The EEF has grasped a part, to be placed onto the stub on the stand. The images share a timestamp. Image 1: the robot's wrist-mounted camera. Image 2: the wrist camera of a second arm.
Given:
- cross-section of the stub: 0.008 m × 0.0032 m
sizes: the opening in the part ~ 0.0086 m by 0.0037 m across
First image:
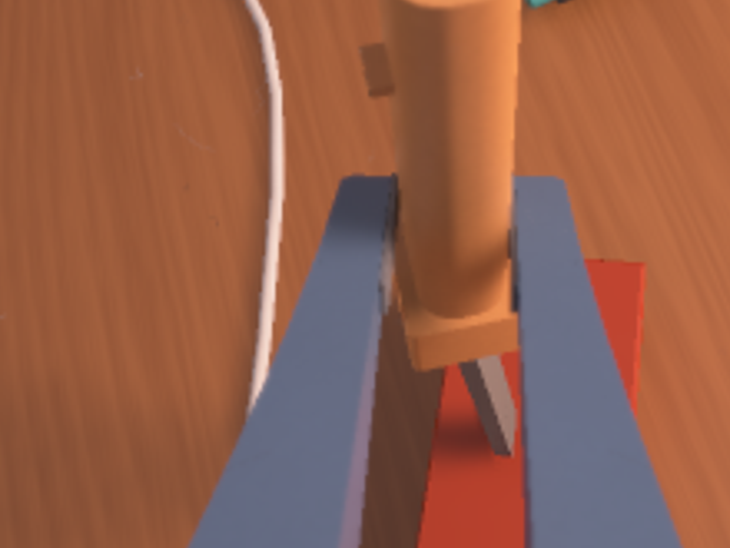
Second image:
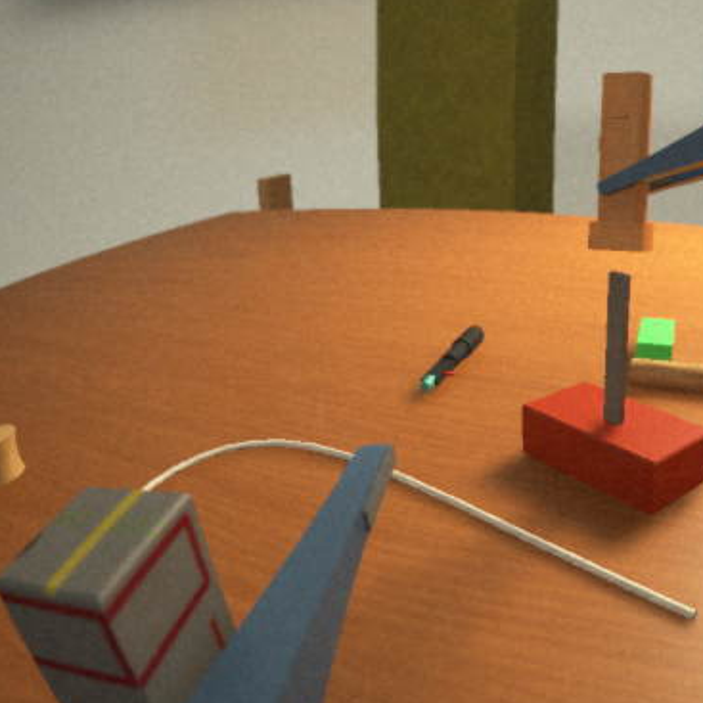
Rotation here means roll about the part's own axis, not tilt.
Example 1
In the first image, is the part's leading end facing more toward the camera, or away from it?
Away
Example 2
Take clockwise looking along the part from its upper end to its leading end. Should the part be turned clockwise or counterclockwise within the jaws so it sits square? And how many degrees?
Clockwise, 13°
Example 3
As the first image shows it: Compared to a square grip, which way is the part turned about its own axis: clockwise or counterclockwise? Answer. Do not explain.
Counterclockwise
